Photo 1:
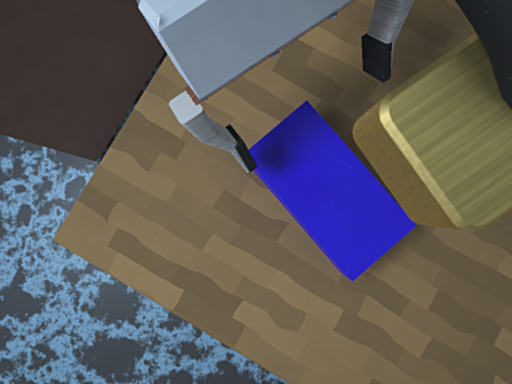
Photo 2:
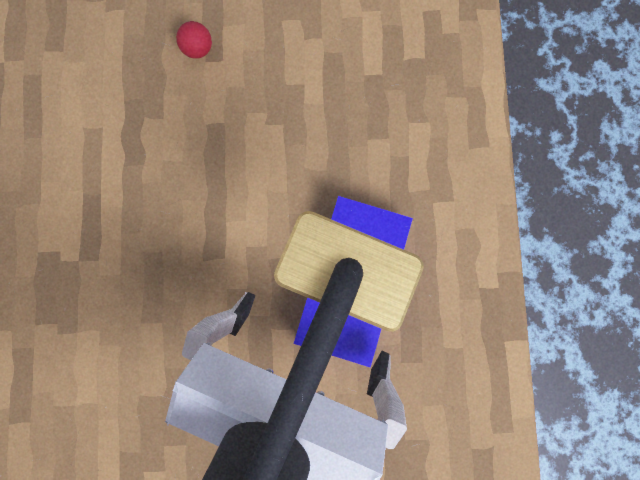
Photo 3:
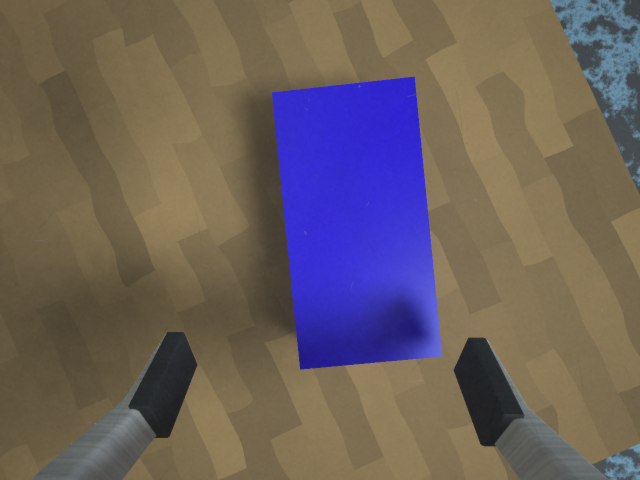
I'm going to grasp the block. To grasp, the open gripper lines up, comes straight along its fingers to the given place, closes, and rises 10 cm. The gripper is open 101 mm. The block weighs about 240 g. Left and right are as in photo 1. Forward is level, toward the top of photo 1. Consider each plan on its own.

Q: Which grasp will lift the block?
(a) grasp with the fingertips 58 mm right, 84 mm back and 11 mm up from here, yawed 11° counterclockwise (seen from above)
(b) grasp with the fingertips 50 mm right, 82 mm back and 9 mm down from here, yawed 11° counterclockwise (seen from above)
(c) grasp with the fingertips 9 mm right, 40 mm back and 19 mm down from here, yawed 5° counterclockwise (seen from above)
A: (c)

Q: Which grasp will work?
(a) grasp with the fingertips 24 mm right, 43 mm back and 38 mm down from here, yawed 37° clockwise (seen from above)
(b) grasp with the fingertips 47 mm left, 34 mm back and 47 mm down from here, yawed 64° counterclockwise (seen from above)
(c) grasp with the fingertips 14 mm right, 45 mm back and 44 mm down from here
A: (c)

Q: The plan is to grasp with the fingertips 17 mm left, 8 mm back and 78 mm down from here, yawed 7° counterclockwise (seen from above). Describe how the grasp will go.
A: A finger hits the table on the way in.
